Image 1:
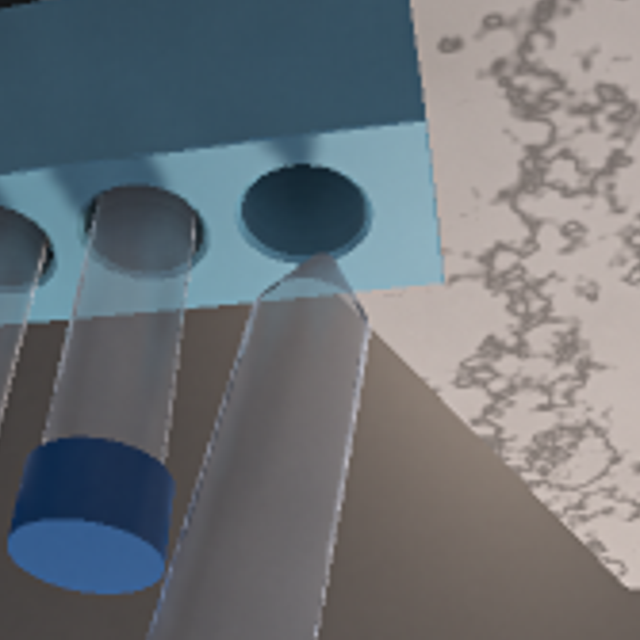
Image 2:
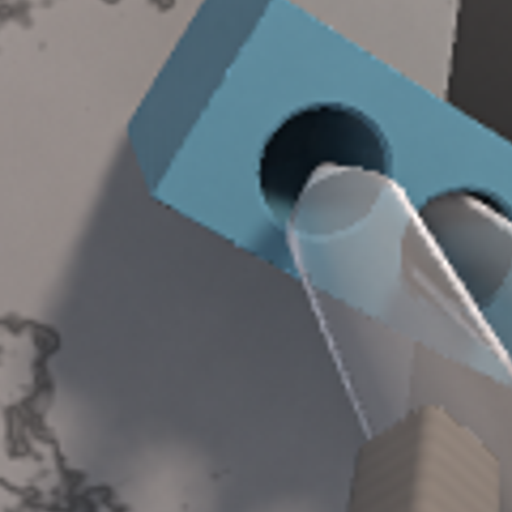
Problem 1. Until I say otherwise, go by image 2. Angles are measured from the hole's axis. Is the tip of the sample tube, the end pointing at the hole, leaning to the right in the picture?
Yes
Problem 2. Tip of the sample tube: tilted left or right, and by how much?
Right by 2°
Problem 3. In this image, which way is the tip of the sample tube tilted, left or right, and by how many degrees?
Right, 2 degrees
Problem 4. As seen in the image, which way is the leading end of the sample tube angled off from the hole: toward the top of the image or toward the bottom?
top
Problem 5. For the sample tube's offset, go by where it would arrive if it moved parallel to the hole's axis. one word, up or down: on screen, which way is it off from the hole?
up
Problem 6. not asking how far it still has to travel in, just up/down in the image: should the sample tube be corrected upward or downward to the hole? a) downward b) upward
a
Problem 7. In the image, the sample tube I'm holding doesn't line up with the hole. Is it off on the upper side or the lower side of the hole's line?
upper
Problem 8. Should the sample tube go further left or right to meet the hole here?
right
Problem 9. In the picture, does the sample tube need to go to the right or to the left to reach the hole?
It needs to go to the right.
